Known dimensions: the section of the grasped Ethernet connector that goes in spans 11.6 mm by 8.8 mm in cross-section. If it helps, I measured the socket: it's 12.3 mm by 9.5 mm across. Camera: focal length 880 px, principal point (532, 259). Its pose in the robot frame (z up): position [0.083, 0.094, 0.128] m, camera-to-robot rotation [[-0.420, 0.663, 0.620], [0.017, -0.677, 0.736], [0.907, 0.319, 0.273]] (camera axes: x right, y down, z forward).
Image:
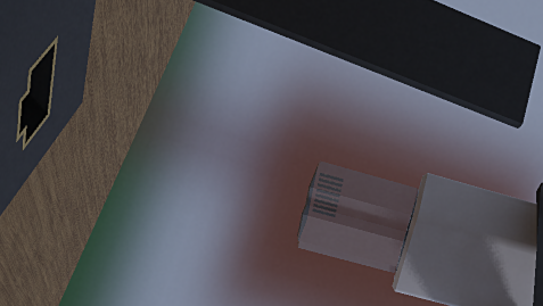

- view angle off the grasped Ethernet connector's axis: 85 deg
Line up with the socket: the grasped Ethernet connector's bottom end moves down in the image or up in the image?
up
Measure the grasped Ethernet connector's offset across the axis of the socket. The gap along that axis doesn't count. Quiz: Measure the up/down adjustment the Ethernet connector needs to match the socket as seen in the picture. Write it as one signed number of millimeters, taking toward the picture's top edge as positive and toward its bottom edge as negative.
+2.3 mm
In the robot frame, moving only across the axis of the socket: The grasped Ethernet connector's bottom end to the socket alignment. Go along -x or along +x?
-x
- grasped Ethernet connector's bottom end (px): (307, 204)
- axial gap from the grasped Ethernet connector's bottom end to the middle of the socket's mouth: 37.3 mm
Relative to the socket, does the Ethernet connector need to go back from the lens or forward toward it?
Forward toward the lens, 2.0 mm.
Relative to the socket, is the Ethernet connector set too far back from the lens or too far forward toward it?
Too far back from the lens, 2.0 mm.
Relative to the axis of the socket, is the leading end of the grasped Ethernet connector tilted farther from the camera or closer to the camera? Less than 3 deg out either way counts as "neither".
farther
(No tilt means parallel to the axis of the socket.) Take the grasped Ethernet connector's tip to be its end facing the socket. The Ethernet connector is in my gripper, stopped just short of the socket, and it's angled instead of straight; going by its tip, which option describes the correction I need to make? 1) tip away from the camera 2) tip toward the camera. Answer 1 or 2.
2
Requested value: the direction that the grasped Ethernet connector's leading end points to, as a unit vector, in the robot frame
[0.12, 0.03, -0.99]
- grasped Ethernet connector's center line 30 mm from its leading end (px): (503, 257)
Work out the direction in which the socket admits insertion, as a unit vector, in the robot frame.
[0.00, 0.00, -1.00]
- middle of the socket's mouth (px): (39, 93)
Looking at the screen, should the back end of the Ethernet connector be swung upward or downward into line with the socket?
downward
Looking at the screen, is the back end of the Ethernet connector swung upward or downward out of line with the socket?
upward
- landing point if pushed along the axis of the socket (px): (38, 111)
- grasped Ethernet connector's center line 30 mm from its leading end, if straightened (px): (495, 268)
